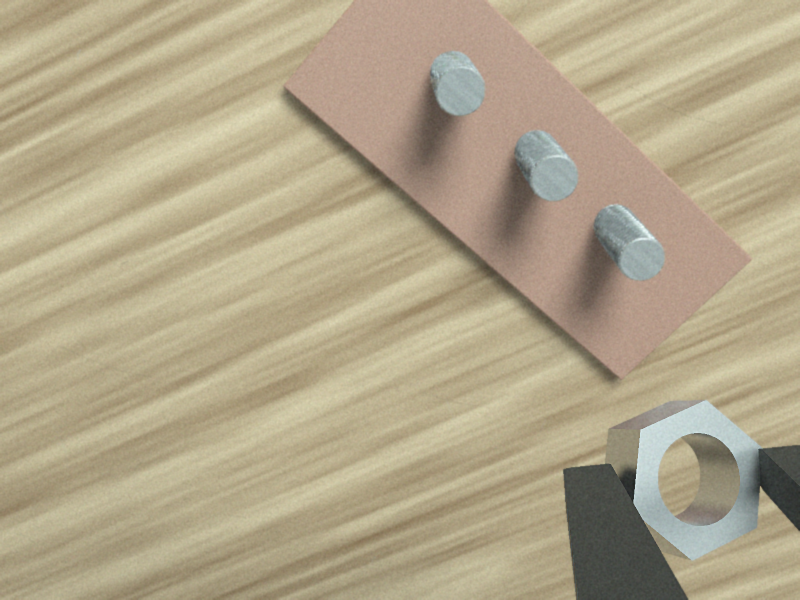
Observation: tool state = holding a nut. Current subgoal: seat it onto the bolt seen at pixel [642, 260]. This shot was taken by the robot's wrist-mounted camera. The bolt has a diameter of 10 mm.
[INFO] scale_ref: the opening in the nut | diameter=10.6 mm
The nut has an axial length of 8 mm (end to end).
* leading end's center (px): [662, 474]
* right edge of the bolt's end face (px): [665, 259]
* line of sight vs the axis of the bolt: 25 deg
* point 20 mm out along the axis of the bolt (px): [670, 294]
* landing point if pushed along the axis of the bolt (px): [550, 258]

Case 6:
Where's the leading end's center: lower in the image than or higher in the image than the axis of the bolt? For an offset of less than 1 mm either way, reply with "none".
none

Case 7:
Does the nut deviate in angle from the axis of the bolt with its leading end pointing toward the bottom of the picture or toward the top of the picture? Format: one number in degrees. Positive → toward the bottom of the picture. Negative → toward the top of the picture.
28

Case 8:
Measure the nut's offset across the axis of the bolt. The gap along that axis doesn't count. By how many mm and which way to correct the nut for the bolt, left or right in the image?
19.3 mm right

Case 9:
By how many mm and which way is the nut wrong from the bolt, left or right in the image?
19.3 mm left
